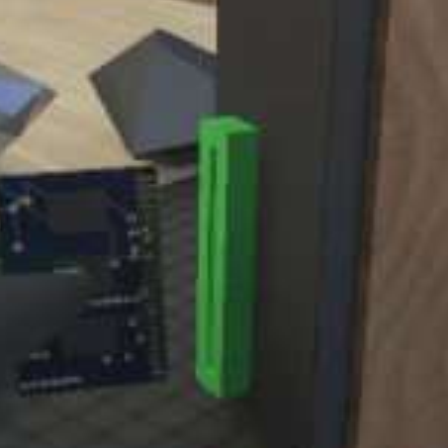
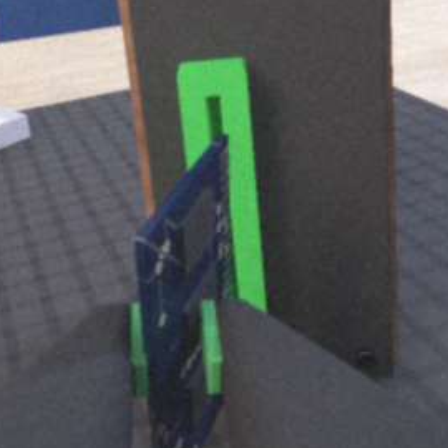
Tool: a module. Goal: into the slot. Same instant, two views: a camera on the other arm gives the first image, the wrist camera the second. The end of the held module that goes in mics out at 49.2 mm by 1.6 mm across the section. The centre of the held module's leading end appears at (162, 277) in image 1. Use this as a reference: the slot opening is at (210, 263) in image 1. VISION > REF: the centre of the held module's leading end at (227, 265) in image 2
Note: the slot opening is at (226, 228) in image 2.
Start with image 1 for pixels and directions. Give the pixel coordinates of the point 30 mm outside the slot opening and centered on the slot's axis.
(72, 288)

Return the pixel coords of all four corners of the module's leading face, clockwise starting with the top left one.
(155, 166), (156, 170), (168, 378), (167, 374)

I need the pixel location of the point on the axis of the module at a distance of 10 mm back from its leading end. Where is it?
(112, 282)

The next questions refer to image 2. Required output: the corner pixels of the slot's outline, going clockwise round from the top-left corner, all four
(207, 98), (220, 96), (243, 344), (232, 345)

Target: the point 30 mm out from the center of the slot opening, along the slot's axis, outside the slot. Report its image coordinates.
(228, 326)

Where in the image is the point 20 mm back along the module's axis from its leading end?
(182, 342)

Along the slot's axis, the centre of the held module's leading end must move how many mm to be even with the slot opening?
11.0 mm

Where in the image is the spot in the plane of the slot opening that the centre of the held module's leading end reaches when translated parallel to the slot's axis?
(227, 234)

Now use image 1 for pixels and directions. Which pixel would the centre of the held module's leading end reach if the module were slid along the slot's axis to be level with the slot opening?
(210, 268)

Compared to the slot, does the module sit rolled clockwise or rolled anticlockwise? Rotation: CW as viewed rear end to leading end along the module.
clockwise

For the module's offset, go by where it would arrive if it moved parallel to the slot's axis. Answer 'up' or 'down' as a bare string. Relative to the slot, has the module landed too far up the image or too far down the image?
down

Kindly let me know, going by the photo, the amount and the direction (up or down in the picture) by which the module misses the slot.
Down, 1.1 mm

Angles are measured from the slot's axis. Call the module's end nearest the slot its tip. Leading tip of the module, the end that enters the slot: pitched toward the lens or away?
Toward the lens

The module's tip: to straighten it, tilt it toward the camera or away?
Away, by 20°.

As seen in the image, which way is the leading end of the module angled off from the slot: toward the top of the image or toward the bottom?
bottom

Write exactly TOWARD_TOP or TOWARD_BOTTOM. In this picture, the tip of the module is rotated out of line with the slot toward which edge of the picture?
TOWARD_BOTTOM

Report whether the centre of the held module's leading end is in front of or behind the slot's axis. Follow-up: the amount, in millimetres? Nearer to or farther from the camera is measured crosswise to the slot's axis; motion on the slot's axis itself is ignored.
0.5 mm behind
